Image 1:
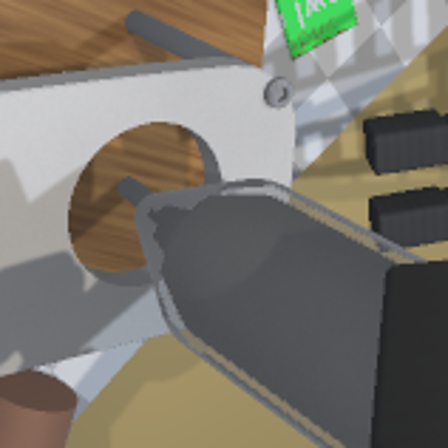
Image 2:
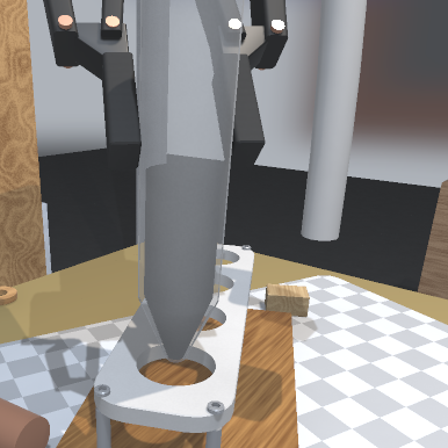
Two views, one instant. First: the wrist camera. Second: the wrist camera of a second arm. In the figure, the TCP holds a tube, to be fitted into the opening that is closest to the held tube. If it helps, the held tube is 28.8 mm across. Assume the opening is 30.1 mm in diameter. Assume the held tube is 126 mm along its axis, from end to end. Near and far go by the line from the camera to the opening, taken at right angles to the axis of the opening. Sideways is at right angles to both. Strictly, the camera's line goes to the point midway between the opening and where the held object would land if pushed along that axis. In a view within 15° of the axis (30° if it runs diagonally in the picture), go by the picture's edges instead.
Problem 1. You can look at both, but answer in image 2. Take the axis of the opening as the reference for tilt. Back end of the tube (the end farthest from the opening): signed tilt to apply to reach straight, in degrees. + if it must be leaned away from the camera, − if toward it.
3°
